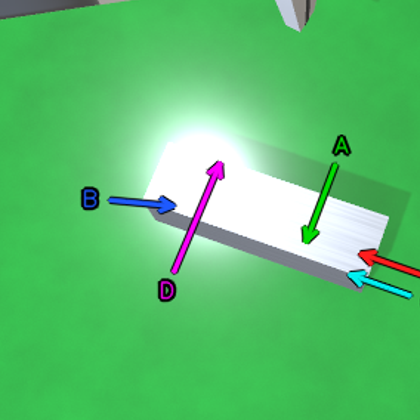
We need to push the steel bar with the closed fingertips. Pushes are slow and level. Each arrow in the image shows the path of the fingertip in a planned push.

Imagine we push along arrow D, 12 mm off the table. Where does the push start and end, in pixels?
From (174, 271) to (219, 164)

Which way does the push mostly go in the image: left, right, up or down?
up

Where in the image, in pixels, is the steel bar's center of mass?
(266, 218)

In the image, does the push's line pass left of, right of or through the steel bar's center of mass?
Left of it

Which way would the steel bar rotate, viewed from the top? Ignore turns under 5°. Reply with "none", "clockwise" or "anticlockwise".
clockwise
